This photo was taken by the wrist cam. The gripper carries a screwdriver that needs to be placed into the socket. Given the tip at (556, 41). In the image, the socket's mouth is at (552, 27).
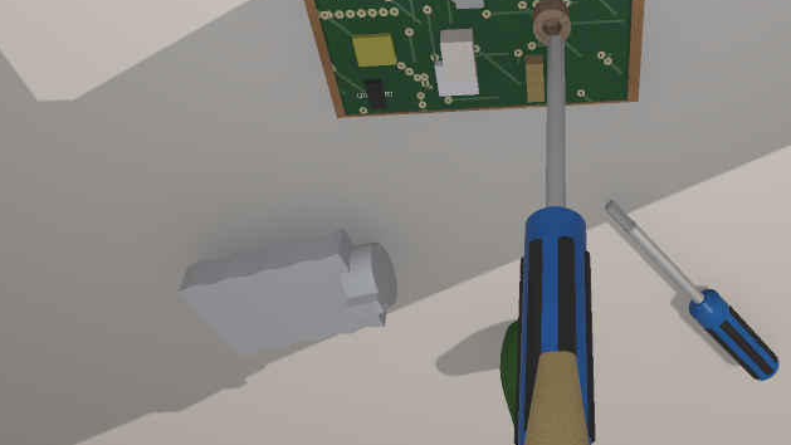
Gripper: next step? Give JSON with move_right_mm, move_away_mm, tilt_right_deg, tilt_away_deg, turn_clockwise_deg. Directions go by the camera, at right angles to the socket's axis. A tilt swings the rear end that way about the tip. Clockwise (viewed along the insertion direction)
{"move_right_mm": -0.6, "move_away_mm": -2.8, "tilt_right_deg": 4, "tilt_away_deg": -7, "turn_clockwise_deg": 0}

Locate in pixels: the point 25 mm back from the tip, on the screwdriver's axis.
(555, 118)

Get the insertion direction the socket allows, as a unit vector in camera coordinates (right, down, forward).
[-0.06, -0.76, 0.64]

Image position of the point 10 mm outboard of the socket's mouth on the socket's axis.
(554, 51)

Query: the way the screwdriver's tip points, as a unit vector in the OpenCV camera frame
[0.00, -0.84, 0.54]

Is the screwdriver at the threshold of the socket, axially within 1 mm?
Yes

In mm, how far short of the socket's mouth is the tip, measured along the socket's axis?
0.9 mm

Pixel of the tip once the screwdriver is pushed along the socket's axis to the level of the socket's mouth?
(556, 39)
